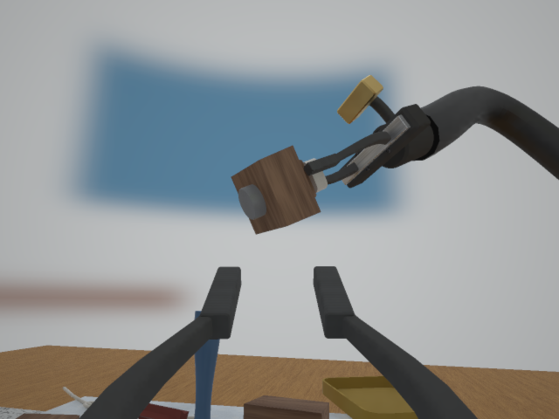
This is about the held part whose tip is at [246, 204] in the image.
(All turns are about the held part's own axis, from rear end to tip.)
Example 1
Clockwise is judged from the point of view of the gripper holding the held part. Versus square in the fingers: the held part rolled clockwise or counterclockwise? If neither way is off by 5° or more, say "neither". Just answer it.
Counterclockwise
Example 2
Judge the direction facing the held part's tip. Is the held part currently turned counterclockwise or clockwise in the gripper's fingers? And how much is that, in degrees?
17° clockwise
